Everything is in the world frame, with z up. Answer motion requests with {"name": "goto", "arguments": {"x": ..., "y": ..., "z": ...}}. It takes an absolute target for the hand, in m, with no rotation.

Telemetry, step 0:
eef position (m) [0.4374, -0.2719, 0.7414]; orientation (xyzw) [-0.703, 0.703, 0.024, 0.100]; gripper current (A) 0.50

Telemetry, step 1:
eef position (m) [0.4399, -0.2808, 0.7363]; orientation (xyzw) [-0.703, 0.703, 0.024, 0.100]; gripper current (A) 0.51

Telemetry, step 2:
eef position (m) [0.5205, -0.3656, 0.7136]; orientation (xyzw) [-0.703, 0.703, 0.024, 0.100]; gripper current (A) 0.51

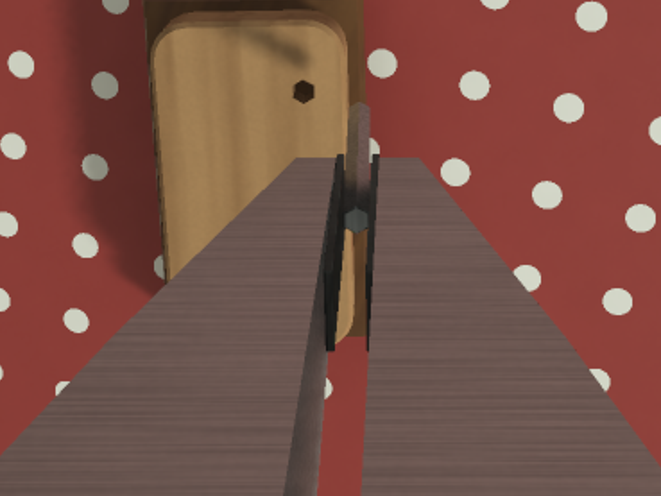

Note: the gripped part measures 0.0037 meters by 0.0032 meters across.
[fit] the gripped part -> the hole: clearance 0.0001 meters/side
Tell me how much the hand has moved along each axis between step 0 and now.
[0.0831, -0.0937, -0.0278]
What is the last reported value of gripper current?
0.51 A
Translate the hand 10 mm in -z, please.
{"name": "goto", "arguments": {"x": 0.5205, "y": -0.3656, "z": 0.7036}}
